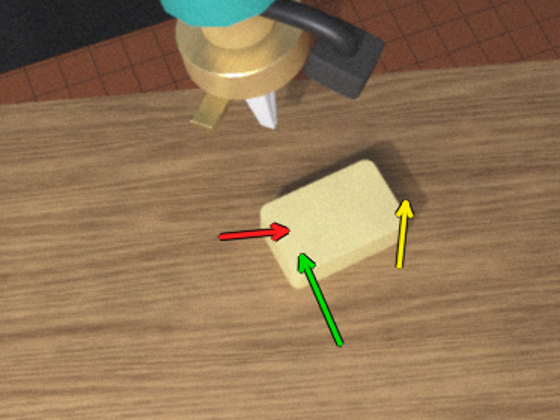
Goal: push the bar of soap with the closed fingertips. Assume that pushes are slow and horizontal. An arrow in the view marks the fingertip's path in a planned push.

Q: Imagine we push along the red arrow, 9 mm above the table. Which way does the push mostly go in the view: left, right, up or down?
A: right

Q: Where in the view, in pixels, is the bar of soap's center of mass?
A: (332, 223)

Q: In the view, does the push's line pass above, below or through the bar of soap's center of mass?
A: Through it

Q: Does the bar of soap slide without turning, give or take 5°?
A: Yes.
